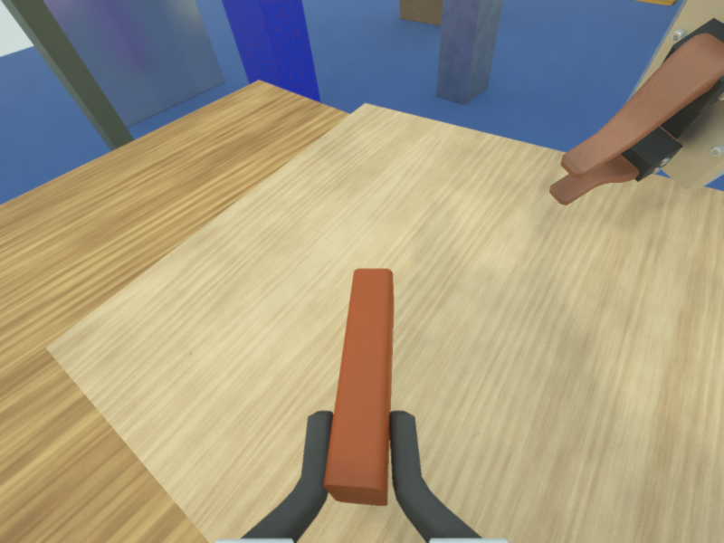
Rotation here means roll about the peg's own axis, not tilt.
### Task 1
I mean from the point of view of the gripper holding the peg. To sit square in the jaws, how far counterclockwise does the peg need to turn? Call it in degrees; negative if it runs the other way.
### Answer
-5
